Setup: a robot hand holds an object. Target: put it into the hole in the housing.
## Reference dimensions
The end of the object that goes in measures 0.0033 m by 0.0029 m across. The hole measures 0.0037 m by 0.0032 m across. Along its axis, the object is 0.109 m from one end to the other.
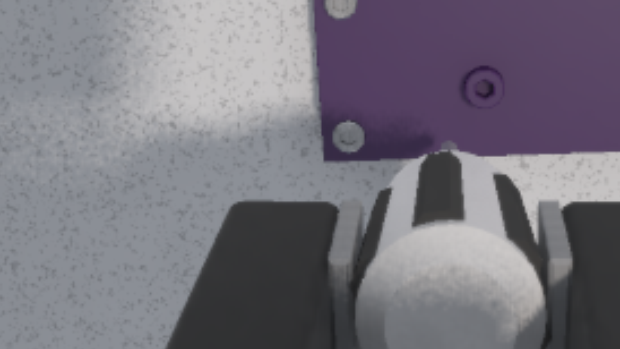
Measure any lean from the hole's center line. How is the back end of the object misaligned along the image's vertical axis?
Tilted up
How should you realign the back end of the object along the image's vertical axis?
Tilt it down
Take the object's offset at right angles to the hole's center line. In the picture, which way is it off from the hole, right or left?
left
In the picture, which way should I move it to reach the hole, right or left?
right
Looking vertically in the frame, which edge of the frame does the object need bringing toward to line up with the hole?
The top edge
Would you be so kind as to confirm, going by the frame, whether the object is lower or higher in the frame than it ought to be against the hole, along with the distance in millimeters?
Lower, 9 mm
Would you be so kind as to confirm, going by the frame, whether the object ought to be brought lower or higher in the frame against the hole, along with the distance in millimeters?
Higher, 9 mm
